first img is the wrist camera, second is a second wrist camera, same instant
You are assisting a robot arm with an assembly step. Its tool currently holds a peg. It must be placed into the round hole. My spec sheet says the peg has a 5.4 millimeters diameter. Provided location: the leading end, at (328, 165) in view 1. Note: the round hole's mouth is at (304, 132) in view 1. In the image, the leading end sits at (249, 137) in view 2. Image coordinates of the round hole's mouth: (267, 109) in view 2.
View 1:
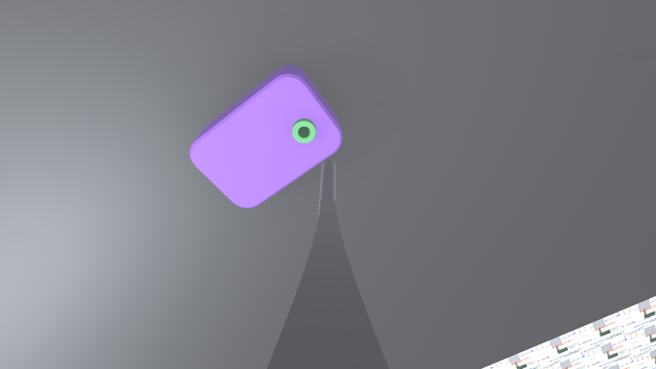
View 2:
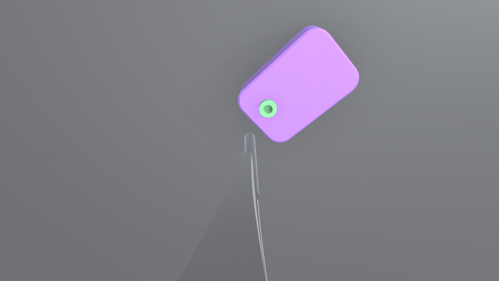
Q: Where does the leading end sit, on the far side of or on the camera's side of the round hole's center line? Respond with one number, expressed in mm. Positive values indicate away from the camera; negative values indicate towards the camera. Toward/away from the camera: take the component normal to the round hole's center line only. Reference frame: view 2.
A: 2.4

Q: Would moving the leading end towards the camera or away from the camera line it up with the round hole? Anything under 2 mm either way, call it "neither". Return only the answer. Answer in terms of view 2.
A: Towards

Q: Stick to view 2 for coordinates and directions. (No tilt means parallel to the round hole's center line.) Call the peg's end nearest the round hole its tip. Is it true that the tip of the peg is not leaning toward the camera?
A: Yes

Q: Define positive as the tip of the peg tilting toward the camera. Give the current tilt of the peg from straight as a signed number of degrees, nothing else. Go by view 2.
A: -4

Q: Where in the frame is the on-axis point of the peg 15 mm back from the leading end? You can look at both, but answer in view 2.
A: (250, 148)

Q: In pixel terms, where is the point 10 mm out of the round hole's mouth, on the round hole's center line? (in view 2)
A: (267, 115)

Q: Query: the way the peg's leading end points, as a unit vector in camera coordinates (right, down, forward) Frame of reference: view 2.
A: [-0.01, -0.39, 0.92]

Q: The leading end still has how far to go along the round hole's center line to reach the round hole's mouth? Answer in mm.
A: 39.3 mm

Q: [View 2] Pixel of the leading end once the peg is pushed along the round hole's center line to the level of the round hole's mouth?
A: (254, 111)

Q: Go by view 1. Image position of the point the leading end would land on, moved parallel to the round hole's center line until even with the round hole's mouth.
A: (322, 131)

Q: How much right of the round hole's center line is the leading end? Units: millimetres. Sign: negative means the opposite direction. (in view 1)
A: 9.2
